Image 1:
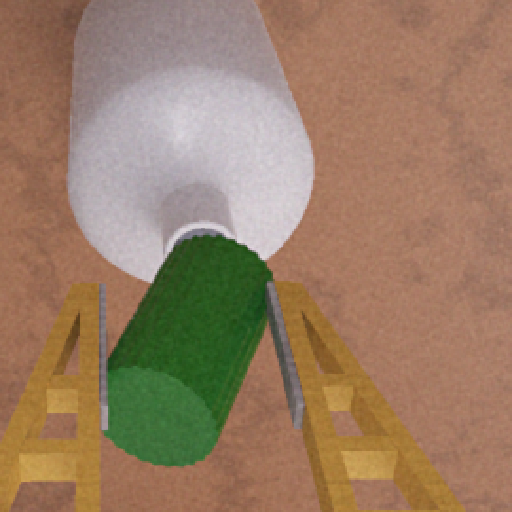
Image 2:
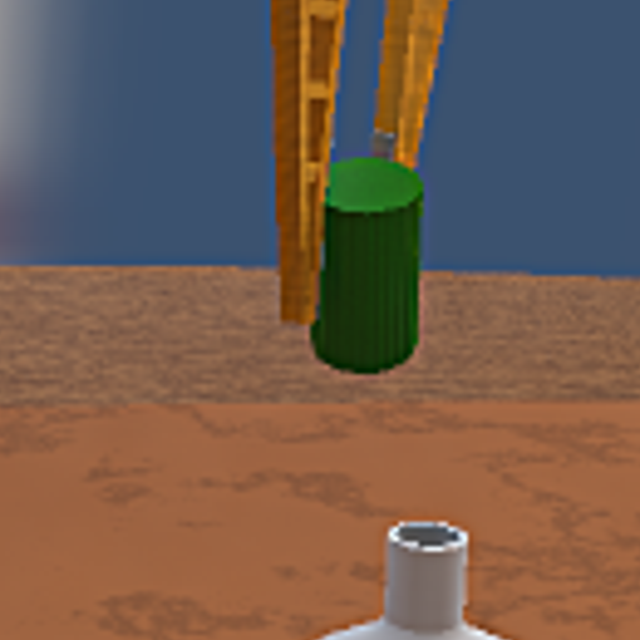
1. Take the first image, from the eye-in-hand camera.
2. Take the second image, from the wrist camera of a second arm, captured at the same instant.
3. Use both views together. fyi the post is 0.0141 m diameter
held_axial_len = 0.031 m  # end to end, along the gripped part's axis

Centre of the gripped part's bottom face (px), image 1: (219, 283)
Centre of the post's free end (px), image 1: (201, 255)
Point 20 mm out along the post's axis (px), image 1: (211, 315)
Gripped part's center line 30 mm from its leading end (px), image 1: (153, 415)
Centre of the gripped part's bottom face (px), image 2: (364, 342)
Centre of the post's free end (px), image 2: (427, 534)
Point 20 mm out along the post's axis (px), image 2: (435, 423)
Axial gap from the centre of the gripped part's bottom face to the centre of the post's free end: 31.9 mm
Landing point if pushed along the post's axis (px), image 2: (354, 521)
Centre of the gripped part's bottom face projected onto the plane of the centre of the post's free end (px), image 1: (202, 187)
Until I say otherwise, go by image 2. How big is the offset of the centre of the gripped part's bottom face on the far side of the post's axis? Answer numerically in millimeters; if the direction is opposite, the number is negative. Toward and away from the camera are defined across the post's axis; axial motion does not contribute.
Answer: 5.1
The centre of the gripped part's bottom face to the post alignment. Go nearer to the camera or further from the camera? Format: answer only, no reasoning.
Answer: Nearer
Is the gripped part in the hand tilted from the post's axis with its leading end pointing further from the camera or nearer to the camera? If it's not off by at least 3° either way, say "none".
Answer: Further
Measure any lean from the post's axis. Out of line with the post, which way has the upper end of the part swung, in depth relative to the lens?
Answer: Toward the lens
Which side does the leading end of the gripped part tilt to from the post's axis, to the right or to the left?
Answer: Right
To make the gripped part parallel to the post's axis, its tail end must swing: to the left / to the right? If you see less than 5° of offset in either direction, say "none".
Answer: none
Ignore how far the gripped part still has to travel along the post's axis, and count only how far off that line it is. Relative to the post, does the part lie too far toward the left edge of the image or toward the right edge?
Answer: It lies too far toward the left edge.
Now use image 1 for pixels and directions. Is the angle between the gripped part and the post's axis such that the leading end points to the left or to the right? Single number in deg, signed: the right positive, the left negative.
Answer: 22.9
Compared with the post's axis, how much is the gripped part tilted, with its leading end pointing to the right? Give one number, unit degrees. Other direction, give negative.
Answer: 22.9
